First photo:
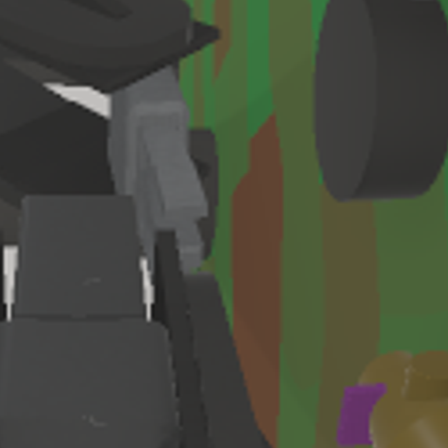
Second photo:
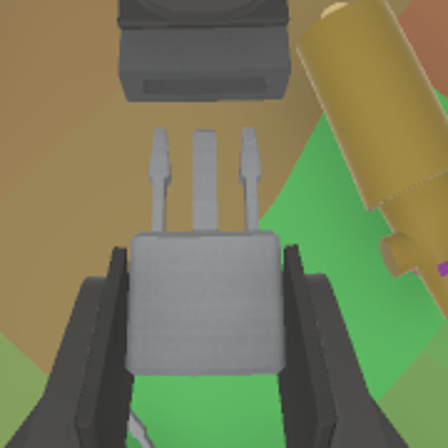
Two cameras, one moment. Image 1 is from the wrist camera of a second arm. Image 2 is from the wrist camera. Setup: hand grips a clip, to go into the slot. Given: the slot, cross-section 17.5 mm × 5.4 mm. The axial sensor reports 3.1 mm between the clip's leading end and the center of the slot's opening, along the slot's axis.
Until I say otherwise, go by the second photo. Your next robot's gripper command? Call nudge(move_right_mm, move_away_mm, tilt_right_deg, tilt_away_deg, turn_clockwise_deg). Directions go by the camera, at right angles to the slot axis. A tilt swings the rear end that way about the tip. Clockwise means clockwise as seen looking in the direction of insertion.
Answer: nudge(0.2, -11.1, 0, 5, 0)
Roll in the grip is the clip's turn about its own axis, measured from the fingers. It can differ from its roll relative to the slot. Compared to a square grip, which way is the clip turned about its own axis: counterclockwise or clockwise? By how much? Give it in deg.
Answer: 0.0°
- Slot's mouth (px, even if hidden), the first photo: x=78, y=283
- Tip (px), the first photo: x=182, y=261
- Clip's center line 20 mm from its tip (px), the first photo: x=152, y=162
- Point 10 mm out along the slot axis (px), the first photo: x=78, y=226
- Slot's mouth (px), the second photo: x=204, y=86
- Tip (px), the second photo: x=204, y=133
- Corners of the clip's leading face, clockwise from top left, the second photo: x=154, y=128, x=254, y=126, x=252, y=138, x=156, y=139
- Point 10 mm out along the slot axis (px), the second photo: x=206, y=155
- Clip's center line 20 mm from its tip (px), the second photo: x=205, y=260
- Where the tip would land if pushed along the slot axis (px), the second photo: x=204, y=115
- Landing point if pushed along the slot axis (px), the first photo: x=185, y=279
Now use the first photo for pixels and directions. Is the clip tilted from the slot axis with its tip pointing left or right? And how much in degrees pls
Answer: 4.8° right
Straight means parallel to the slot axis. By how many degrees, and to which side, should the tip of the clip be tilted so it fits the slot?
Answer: 4.8° to the left
